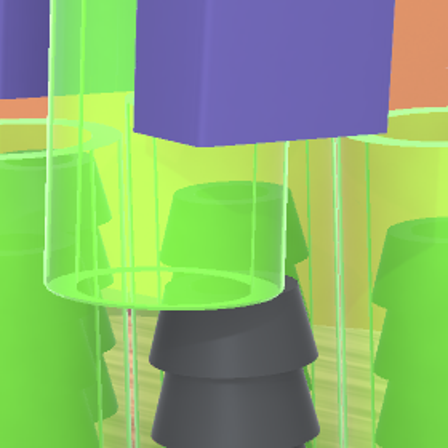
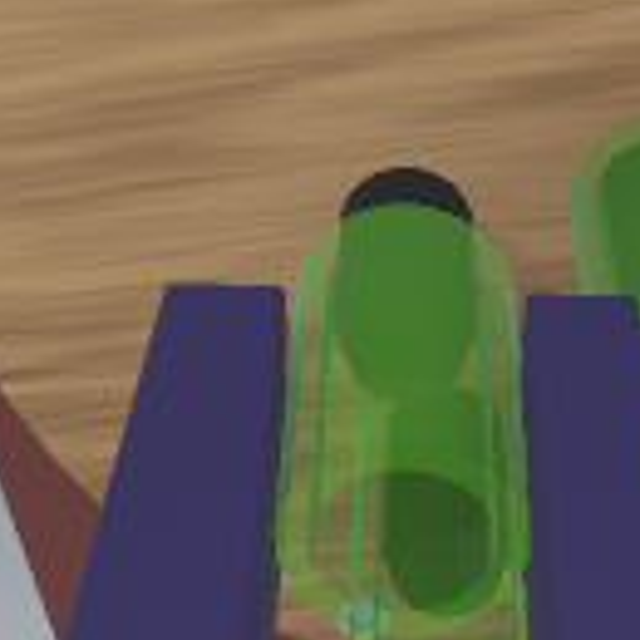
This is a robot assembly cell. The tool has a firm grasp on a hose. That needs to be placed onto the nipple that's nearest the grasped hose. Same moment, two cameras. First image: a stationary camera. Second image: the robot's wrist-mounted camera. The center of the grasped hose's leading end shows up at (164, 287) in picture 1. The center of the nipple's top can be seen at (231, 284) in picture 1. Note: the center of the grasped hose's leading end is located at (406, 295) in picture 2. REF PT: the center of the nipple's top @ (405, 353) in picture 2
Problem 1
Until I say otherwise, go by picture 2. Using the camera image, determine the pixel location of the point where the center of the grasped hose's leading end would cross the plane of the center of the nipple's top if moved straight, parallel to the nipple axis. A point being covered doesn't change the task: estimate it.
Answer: (406, 291)
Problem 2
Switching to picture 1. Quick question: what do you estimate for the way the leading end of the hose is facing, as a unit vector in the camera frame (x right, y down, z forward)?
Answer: [-0.03, 1.00, 0.07]
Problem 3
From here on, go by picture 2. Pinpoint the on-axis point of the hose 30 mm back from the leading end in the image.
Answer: (403, 520)
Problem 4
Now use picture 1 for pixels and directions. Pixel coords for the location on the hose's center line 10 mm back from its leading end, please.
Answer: (167, 158)
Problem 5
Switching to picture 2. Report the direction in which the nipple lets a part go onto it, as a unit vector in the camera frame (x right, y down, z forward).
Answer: [-0.12, -0.58, 0.80]
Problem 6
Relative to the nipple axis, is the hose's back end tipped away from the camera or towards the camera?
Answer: away
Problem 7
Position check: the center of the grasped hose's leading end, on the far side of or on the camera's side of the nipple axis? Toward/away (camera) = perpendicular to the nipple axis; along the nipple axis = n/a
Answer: camera's side
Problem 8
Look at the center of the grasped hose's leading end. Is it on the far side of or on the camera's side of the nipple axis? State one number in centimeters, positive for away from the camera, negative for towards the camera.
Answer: -0.6
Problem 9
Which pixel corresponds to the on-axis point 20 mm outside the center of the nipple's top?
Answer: (403, 483)
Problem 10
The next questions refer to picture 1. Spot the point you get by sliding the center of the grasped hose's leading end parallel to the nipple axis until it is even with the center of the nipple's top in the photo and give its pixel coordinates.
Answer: (164, 297)
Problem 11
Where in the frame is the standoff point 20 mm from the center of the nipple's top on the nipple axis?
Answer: (224, 29)
